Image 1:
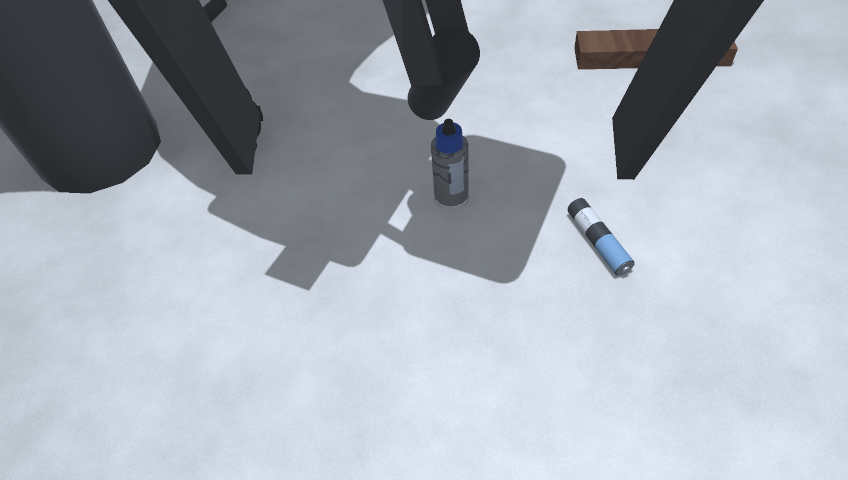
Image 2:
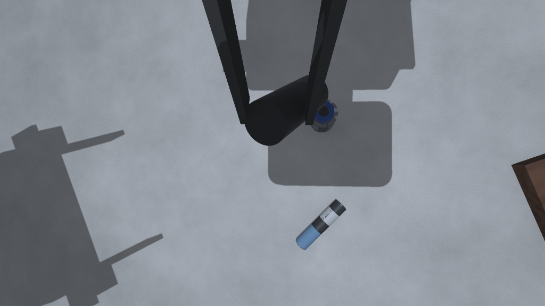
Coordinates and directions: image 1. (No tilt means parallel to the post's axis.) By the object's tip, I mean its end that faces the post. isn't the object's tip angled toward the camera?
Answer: no
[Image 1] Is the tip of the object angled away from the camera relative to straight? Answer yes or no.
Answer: yes
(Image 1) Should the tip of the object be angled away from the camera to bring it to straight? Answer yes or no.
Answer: no
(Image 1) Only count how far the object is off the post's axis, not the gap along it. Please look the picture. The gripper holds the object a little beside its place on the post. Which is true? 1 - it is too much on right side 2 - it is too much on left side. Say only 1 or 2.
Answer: 2
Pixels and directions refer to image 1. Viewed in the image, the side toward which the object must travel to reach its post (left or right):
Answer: Right
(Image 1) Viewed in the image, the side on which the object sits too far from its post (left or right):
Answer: Left
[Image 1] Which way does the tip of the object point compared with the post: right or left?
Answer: Left
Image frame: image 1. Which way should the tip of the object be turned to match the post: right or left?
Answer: Right
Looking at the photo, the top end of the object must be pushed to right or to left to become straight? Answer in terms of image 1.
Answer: left
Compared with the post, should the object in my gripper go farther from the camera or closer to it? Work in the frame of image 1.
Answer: It should go farther from the camera.
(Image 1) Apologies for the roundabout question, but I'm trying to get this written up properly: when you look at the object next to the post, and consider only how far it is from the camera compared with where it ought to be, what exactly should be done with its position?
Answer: Move it farther from the camera
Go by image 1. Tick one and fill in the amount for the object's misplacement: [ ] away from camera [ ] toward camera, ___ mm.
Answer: Toward camera, 3.9 mm
